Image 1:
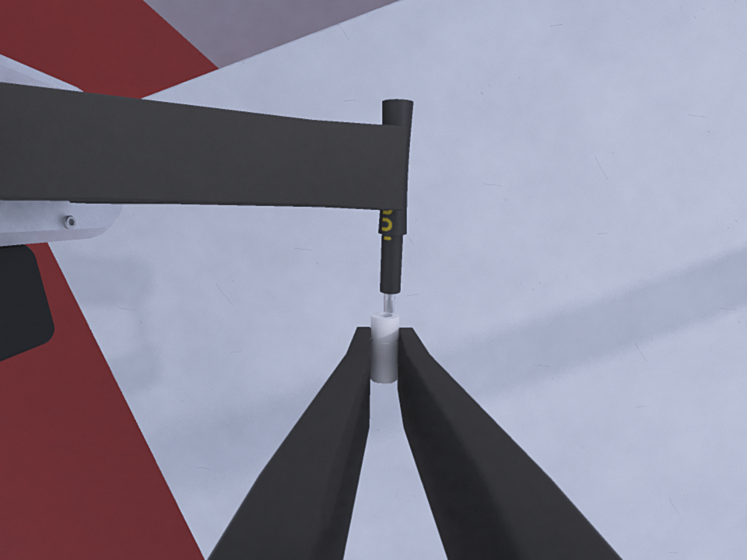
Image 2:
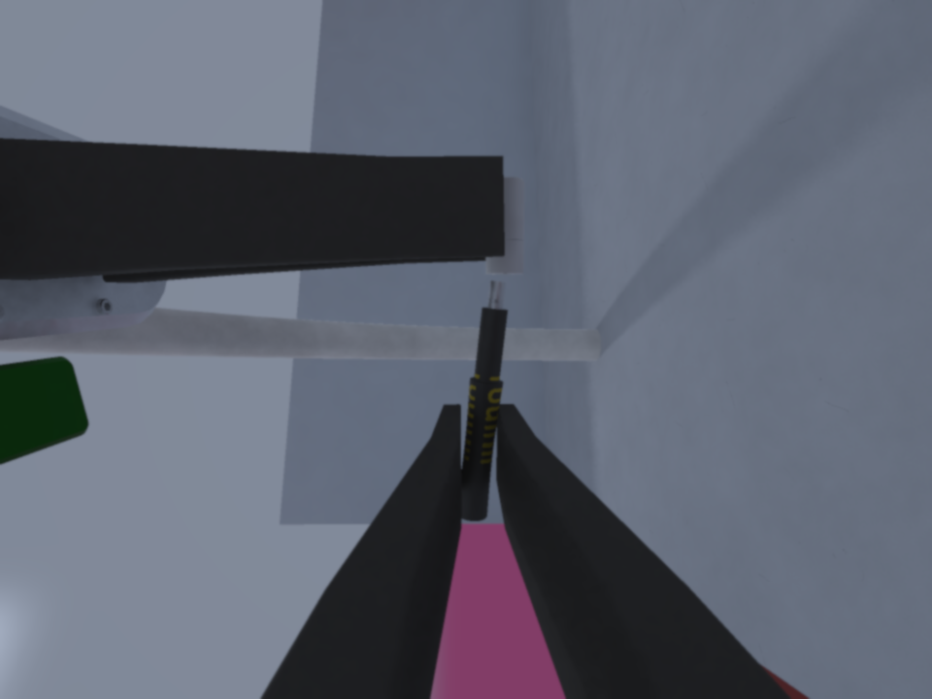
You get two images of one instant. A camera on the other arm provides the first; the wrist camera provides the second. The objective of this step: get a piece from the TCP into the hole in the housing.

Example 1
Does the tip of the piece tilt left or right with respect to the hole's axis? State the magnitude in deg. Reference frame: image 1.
Left, 1 degree
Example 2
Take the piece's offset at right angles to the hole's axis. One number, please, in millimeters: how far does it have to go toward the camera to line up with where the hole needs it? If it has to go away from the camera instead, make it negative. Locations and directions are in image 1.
-1.5 mm
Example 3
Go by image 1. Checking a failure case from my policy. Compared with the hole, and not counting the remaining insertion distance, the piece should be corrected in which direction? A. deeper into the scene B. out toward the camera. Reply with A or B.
A
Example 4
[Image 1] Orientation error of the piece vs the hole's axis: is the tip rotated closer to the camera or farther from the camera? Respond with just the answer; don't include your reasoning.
Farther
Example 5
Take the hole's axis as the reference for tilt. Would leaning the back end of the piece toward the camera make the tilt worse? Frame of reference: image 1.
Yes
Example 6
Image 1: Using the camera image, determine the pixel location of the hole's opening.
[385, 315]
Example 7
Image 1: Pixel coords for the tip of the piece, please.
[389, 311]
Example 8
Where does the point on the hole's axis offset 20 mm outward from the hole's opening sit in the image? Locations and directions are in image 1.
[386, 259]
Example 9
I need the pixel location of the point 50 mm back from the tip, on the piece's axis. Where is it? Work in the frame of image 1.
[395, 161]
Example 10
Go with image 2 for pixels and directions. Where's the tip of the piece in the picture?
[498, 281]
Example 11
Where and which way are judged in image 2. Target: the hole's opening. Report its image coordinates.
[504, 273]
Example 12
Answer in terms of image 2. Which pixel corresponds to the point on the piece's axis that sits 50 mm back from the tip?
[477, 457]
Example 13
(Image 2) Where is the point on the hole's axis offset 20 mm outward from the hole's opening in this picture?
[503, 347]
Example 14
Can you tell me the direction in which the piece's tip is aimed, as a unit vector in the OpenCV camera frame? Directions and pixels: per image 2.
[0.11, -0.99, -0.13]
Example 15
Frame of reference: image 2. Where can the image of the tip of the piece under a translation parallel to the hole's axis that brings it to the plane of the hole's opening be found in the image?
[498, 274]
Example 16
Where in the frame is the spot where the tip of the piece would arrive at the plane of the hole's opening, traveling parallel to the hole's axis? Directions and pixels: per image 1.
[389, 316]
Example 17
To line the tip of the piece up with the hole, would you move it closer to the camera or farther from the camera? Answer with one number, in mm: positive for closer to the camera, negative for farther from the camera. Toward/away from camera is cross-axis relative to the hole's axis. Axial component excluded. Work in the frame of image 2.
1.2
